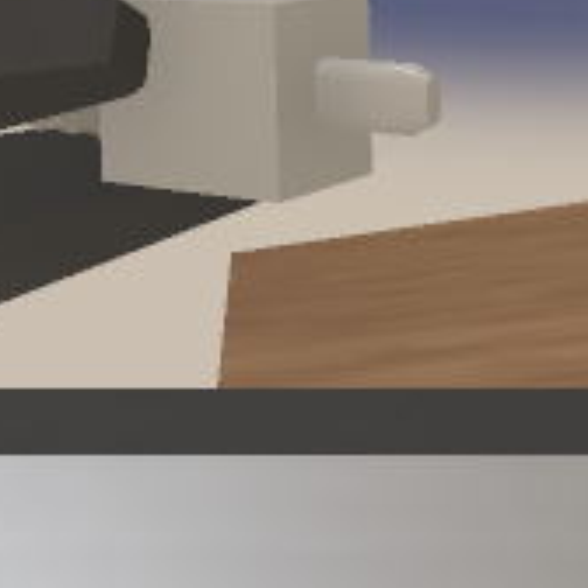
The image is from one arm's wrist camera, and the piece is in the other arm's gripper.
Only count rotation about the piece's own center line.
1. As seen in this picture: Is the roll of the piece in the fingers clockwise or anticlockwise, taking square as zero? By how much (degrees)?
anticlockwise, 30 degrees
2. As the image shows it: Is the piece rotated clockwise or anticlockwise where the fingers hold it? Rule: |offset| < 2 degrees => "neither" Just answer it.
anticlockwise
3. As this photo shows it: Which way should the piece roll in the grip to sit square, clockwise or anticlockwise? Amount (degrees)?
clockwise, 30 degrees
